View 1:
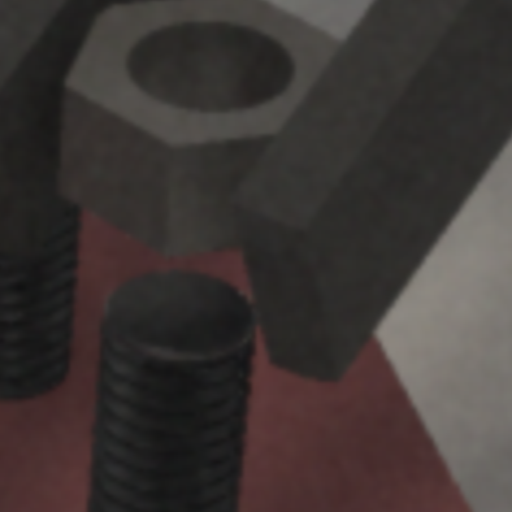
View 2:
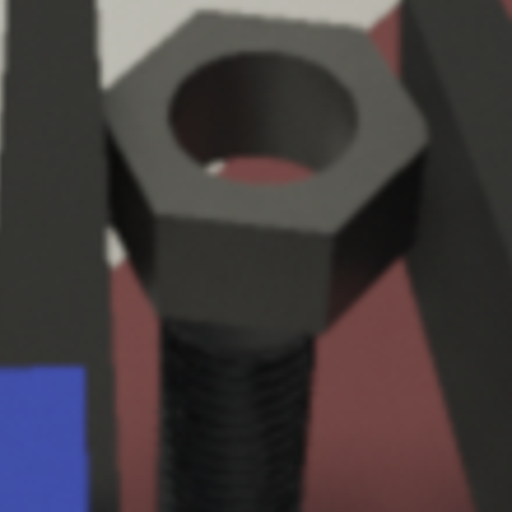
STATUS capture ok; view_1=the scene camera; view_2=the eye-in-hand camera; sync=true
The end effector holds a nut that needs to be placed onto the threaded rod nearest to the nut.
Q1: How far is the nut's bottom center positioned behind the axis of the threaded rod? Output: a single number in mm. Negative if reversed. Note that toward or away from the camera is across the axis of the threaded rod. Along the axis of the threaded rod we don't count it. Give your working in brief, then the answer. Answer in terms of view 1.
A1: View 1: bottom at [201, 180], threaded rod at [180, 310]
View 2: bottom at [257, 223], threaded rod at [240, 290]
Let g be the gap along the axis, d the offset away from view 1's camera, and s the offset to the right in view 1
s ≈ 0.5 mm
In view 1 it looks 6.5 mm out along the axis: 0.83 g + 0.56 d = 6.5
In view 2 it looks 3.0 mm out along the axis: 0.65 g - 0.62 d - 0.45 s = 3.0
Solving: g = 6.6 mm, d = 1.8 mm
Answer: 1.8

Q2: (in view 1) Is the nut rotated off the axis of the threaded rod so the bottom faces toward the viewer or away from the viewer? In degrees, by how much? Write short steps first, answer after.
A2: If it were straight, the nut would be seen about 57° from end-on
It's seen about 56° from end-on
Its rear end leans 57 - 56 = 1° toward the viewer, so its bottom points away from the viewer
Answer: 1° away
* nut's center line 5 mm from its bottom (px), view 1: [208, 96]
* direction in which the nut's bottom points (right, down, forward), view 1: [0.05, 0.76, 0.64]
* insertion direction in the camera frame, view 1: [0.03, 0.78, 0.63]
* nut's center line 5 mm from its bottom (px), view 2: [261, 145]
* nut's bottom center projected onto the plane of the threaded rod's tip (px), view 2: [252, 318]
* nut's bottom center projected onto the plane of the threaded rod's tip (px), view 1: [191, 291]
